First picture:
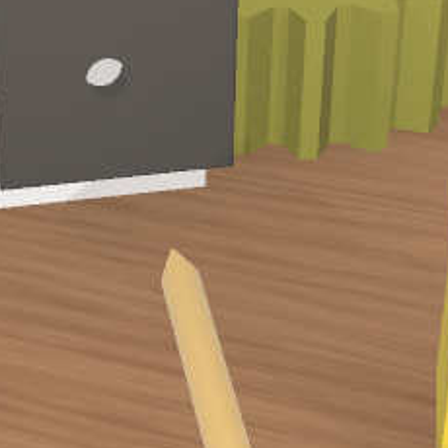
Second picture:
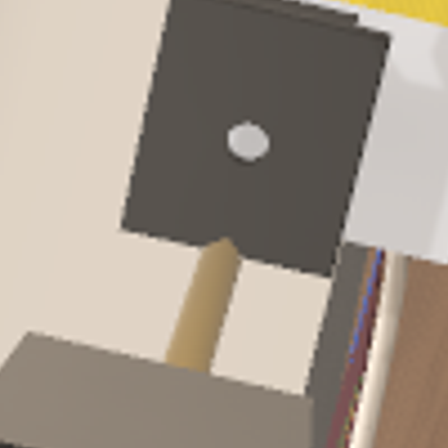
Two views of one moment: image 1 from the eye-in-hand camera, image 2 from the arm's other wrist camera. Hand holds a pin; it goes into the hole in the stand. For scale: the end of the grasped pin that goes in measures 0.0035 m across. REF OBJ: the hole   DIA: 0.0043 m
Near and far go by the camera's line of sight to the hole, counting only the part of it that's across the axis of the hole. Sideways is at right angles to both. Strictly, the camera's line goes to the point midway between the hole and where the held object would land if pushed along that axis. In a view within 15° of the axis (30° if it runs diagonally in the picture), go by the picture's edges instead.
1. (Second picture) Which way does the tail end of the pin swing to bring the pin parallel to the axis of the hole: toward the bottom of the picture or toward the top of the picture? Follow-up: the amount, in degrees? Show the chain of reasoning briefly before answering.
Tip at x=226, y=241
20 mm back along its center line: x=199, y=327
If it were straight, that would be at x=203, y=313
The difference has a component of 14.1 px toward the bottom of the picture
At about 12.74 px/mm, that's 14.1 / 12.74 = 1.1 mm
Its tail end leans asin(1.1 / 20) = 3° that way, so its tip points toward the top of the picture
Final answer: Up, 3°
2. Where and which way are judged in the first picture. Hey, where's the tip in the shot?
x=172, y=251
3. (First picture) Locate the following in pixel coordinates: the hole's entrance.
x=106, y=78
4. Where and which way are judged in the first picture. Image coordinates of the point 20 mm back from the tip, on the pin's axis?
x=205, y=369
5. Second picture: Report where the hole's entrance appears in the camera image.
x=246, y=145
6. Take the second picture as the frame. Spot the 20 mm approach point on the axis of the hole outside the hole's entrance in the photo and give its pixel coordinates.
x=229, y=194
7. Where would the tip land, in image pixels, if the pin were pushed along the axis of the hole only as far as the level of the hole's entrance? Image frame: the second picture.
x=257, y=146
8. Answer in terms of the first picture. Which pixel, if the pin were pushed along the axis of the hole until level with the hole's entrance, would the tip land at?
x=107, y=88
